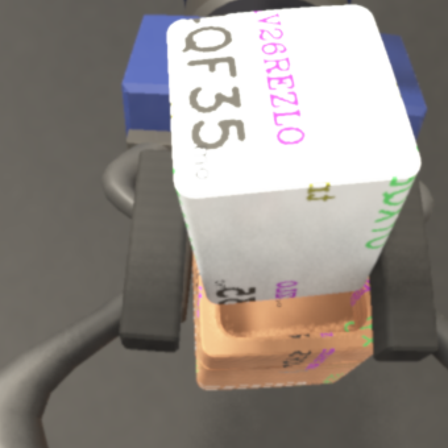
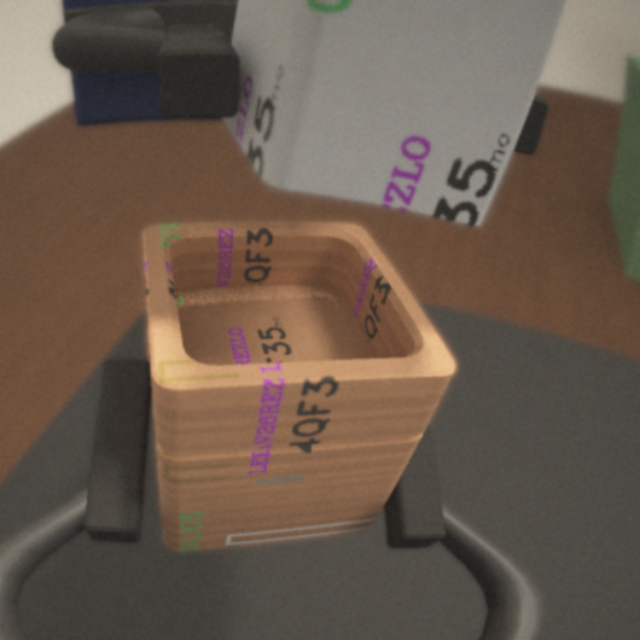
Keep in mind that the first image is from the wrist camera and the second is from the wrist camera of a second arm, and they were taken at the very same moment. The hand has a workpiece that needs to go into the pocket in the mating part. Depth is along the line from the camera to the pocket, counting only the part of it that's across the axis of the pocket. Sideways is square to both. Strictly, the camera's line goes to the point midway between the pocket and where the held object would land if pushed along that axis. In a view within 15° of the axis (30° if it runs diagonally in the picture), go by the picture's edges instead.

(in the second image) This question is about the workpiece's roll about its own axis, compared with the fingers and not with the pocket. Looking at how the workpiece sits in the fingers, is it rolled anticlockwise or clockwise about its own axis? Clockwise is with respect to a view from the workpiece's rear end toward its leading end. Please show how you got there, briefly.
Across its leading end, its midline runs from [236, 143] to [432, 180]
Square in the fingers, that would run from [234, 139] to [437, 184]
So it's rolled about 7° anticlockwise
=> anticlockwise
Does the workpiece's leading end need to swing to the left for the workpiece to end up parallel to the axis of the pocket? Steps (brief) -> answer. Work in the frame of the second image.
Leading end at [343, 159]
10 mm back along its center line: [364, 84]
If it were straight, that would be at [354, 82]
The difference has a component of 10.4 px to the right
At about 8.88 px/mm, that's 10.4 / 8.88 = 1.2 mm
Its rear end leans asin(1.2 / 10) = 7° that way, so its leading end points to the left
=> no
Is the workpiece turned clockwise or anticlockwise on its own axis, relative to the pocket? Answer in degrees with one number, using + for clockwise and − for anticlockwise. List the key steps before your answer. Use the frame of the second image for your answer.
Across its leading end, its midline runs from [236, 143] to [432, 180]
Matched to the pocket, that would run from [235, 142] to [433, 180]
So it's rolled about 1° anticlockwise
=> -1
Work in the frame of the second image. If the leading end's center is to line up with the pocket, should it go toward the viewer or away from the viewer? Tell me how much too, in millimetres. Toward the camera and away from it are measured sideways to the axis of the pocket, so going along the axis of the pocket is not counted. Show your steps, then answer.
The second image: leading end at [343, 159], pocket at [284, 282]
The first image: leading end at [278, 224], pocket at [291, 261]
Let g be the gap along the axis, d the offset away from the second image's camera, and s the offset to the right in the second image
s ≈ 5.0 mm
In the second image it looks 16.3 mm out along the axis: 0.84 g + 0.54 d - 0.02 s = 16.3
In the first image it looks 4.8 mm out along the axis: 0.42 g - 0.9 d - 0.12 s = 4.8
Solving: g = 18.0 mm, d = 2.4 mm
=> toward, 2.4 mm
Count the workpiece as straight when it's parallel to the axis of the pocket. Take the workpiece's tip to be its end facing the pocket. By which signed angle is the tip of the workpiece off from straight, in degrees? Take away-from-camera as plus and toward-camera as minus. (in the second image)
-2°
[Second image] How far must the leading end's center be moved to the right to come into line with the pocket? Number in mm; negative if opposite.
-5.0
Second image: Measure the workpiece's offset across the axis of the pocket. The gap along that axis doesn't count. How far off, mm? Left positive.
-5.0 mm
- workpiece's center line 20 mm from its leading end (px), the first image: [281, 162]
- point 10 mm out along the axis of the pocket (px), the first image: [300, 241]
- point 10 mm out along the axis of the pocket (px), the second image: [293, 217]
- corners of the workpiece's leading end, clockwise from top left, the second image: [216, 113], [389, 143], [486, 231], [265, 189]
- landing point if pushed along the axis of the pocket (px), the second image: [321, 280]
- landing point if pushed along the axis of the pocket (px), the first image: [264, 264]
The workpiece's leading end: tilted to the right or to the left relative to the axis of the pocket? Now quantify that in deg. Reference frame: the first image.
right, 7°
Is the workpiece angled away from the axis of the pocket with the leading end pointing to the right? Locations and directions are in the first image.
yes
